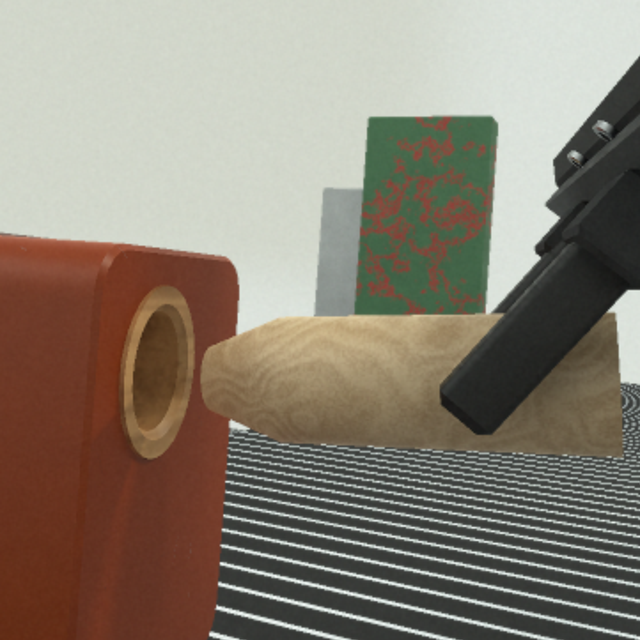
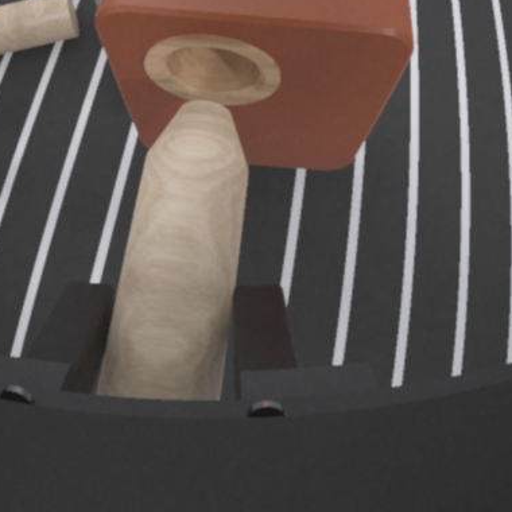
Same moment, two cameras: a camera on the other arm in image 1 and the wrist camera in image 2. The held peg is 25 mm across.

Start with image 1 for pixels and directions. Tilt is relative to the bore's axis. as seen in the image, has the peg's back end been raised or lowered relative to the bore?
it's been raised.
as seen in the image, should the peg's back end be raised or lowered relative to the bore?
it should be lowered.
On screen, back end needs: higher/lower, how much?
Lower, 6°
